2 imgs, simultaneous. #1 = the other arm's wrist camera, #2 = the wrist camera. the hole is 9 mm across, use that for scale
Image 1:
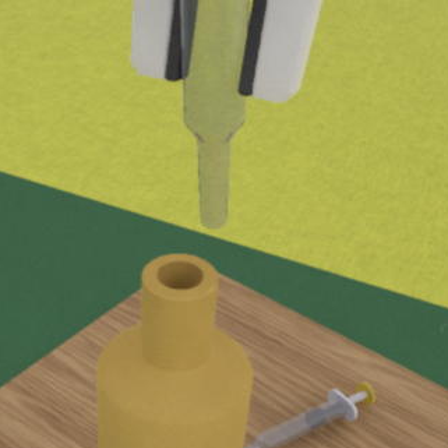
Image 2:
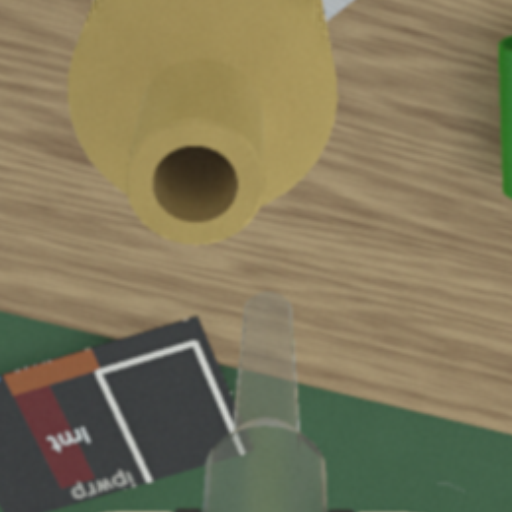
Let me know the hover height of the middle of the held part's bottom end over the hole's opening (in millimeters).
17.4 mm
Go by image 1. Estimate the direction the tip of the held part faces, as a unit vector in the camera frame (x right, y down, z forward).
[0.06, 0.62, 0.78]
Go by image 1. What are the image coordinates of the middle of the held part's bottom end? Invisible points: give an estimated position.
[213, 220]
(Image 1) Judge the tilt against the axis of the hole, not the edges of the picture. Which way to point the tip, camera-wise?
Toward the camera.
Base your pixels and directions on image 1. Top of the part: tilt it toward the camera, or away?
Away
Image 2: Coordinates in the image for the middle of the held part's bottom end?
[268, 310]
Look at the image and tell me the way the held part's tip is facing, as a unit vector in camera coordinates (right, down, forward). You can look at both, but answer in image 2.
[-0.03, -0.52, 0.85]
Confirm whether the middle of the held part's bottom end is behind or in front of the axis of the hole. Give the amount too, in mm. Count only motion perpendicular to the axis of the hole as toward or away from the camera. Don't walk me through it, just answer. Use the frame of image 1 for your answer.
In front, 7.1 mm
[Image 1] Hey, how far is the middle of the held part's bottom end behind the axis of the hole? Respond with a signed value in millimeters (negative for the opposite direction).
-7.1
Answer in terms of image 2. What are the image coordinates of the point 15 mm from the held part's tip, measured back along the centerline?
[266, 422]
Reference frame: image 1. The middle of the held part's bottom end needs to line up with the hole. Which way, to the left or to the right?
Left
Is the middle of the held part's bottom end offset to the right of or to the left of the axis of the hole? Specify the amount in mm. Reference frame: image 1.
Right, 5.4 mm
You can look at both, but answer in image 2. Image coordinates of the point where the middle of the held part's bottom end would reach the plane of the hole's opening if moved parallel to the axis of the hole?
[266, 226]
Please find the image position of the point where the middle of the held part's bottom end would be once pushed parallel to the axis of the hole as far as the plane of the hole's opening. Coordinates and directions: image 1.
[206, 300]
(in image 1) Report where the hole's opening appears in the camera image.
[180, 275]
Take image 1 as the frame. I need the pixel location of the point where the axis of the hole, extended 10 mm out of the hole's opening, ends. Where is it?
[182, 231]
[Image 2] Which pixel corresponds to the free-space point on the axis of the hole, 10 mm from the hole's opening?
[191, 228]
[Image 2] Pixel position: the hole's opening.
[195, 184]
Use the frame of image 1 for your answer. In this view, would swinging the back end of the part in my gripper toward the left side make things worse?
Yes
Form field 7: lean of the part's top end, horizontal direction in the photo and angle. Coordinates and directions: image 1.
Left, 4°
